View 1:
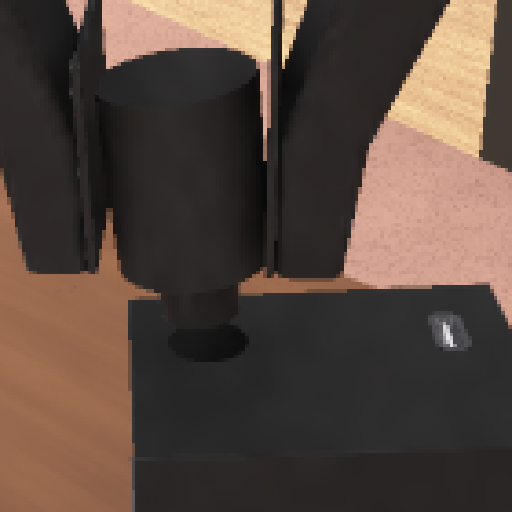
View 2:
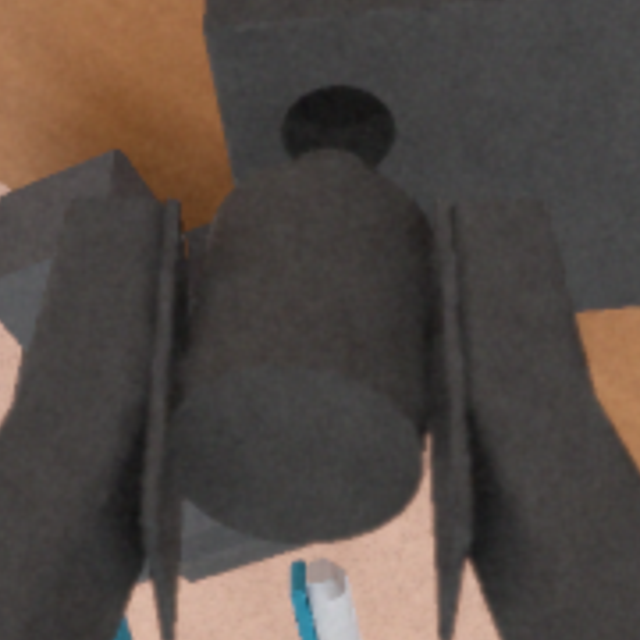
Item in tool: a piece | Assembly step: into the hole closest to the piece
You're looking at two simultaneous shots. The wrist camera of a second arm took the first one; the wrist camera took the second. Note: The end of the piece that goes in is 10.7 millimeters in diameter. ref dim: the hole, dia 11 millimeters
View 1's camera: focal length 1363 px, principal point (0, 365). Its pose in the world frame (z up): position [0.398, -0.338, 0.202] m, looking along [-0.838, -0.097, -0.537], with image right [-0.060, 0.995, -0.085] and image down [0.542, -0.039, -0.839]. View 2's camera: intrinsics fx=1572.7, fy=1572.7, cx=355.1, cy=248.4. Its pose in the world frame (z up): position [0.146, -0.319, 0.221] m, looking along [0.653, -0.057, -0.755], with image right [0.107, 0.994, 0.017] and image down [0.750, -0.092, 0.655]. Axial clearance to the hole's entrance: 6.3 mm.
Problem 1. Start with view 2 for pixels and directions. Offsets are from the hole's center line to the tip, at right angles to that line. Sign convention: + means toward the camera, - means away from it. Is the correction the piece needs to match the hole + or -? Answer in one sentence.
The correction is +.
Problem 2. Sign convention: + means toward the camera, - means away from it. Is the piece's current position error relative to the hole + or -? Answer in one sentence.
The error is -.
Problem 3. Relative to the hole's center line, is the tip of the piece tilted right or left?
right
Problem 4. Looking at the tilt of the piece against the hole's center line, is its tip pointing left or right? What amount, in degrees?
right, 5 degrees
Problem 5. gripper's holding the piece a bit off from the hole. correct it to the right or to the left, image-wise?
to the right
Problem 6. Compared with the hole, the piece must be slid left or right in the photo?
Right
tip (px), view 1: (201, 310)
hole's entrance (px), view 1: (208, 341)
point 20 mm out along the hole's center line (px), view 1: (207, 212)
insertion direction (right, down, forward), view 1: [0.08, 0.84, 0.54]
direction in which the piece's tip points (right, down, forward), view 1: [0.17, 0.84, 0.51]
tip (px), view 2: (330, 193)
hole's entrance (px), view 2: (338, 132)
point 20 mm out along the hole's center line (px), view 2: (340, 272)
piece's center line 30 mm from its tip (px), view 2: (298, 427)
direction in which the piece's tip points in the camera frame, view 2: [0.07, -0.64, 0.76]
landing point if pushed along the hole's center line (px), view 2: (330, 152)
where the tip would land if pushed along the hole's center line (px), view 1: (201, 350)
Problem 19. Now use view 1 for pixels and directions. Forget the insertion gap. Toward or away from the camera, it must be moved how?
Away from the camera
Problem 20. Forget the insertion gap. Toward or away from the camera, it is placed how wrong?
Too much toward the camera
